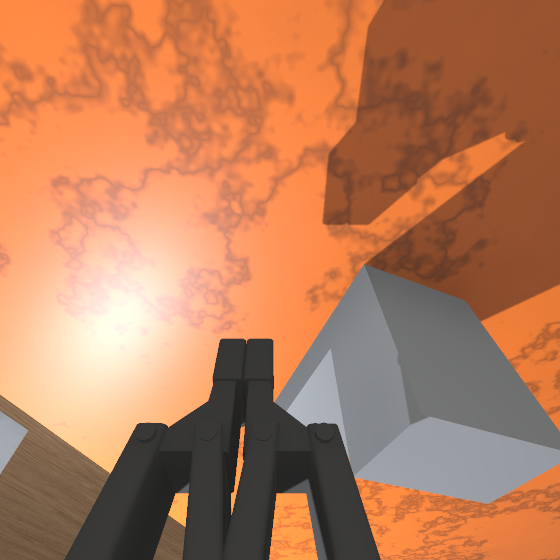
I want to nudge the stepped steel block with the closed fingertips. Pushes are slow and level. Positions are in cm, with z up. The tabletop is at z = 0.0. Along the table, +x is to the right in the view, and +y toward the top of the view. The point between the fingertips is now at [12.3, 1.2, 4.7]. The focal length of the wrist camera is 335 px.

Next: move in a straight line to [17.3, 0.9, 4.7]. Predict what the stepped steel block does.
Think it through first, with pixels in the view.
The push goes from [248, 364] to [388, 369].
In the view, it goes mostly right.
The center of mass is at [370, 393]. Projected to the push's height, it's at [382, 436].
The push's line passes above the center of mass.
Pushing right, above the center of mass, turns it clockwise.
Answer: It slides, and turns clockwise by about 20° (seen from above).

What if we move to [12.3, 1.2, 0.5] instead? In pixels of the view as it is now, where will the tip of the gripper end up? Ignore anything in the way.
[255, 291]

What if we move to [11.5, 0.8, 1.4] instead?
[237, 310]

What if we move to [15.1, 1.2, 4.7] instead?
[329, 363]

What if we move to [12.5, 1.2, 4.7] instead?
[254, 364]

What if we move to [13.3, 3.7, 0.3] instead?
[277, 241]

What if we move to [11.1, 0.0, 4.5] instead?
[218, 381]

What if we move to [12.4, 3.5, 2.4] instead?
[252, 274]
